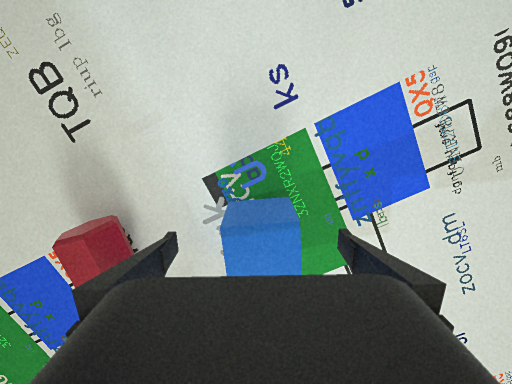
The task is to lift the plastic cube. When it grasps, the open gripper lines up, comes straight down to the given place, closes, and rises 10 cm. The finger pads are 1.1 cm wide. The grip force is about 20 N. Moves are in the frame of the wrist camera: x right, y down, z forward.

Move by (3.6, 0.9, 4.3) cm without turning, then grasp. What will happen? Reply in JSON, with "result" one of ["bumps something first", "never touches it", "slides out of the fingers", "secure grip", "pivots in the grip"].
{"result": "bumps something first"}

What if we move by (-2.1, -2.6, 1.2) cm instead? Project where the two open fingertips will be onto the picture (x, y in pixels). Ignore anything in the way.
(151, 196) and (298, 194)

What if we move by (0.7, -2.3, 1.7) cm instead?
(196, 202) and (339, 199)

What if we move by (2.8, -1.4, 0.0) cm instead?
(224, 217) and (384, 214)

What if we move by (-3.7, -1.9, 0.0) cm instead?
(115, 210) and (275, 207)

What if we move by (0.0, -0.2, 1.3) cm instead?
(184, 233) and (330, 231)

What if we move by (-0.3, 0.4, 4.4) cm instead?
(192, 234) and (313, 232)
